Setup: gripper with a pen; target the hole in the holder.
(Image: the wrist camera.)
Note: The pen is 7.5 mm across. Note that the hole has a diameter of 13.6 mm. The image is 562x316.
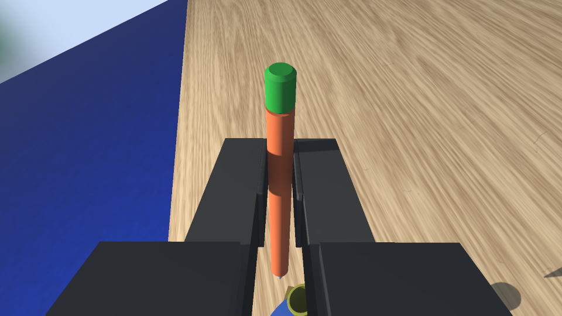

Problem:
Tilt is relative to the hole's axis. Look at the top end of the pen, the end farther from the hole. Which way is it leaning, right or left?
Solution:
Right
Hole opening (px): [302, 299]
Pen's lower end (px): [279, 278]
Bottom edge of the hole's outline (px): [302, 312]
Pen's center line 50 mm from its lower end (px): [280, 218]
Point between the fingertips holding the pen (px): [280, 160]
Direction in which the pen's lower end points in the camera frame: [0.00, 0.67, 0.74]
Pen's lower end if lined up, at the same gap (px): [285, 279]
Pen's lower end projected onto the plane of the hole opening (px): [296, 298]
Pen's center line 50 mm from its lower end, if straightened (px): [230, 219]
